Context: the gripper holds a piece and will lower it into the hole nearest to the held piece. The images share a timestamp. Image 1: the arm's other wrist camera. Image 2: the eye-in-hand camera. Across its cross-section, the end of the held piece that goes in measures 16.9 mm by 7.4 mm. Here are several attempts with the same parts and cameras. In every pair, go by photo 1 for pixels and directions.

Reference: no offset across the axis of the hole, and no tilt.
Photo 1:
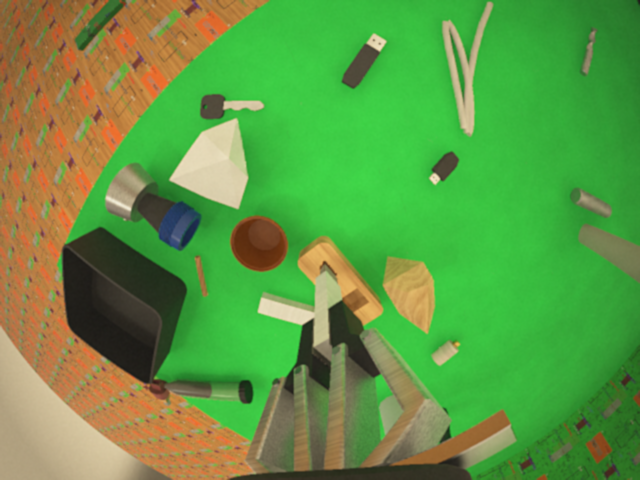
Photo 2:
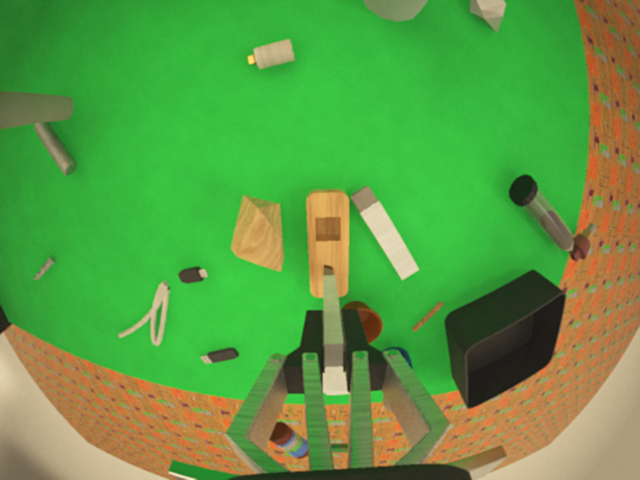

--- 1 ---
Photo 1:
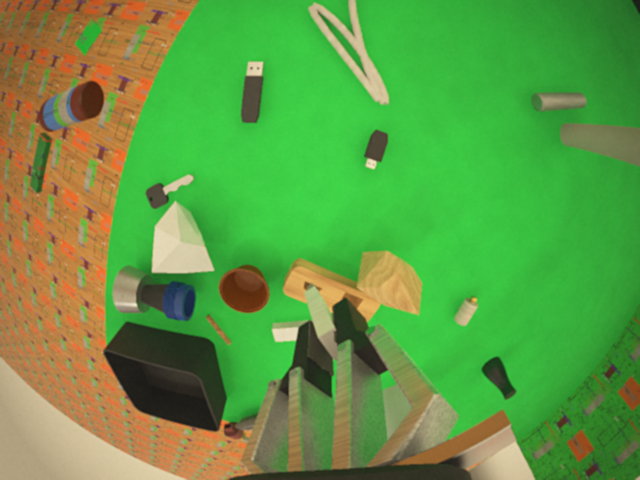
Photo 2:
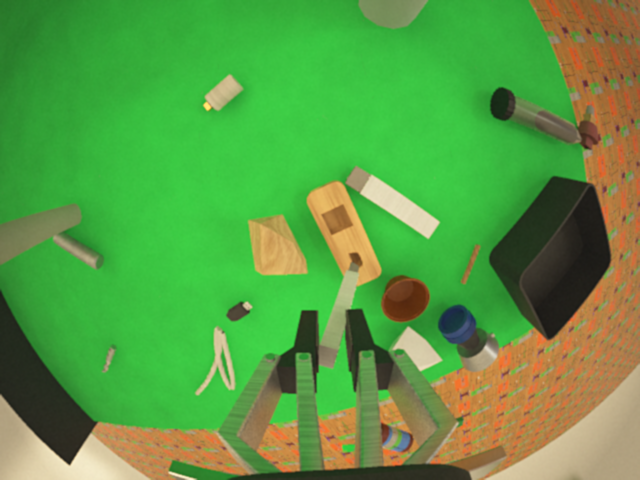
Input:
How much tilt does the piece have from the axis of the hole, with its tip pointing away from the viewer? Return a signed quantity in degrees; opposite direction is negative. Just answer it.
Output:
+15
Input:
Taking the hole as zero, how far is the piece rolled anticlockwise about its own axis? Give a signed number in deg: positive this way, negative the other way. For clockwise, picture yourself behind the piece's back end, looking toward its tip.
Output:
-34
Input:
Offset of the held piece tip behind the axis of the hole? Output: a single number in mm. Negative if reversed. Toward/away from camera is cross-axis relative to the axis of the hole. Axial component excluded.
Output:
-4.9
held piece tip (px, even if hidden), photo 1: [312, 292]
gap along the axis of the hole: 13.9 mm

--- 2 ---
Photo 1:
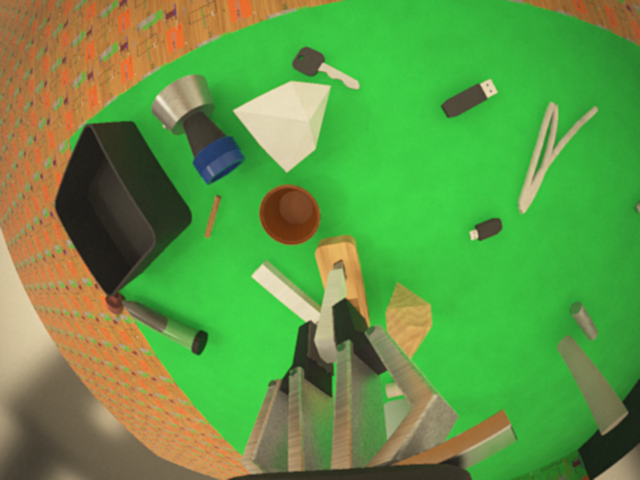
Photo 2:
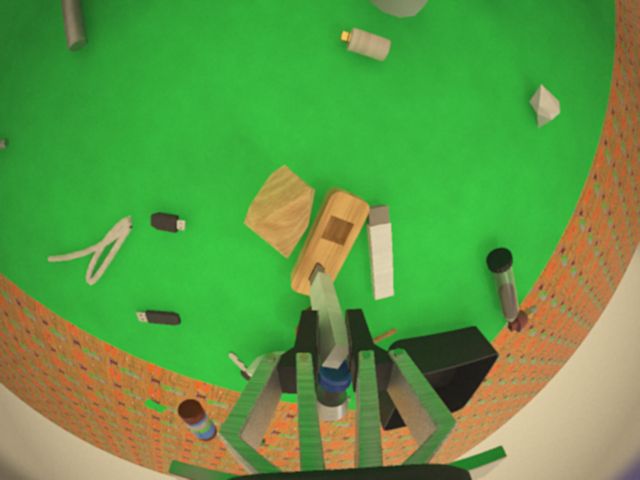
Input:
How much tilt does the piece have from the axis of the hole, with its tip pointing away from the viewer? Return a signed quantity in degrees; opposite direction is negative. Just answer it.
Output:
0
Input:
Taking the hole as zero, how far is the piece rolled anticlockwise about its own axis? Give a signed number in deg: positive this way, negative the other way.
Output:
0
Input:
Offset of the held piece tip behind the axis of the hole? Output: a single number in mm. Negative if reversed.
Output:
0.0
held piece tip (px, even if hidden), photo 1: [339, 270]
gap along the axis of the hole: 0.6 mm
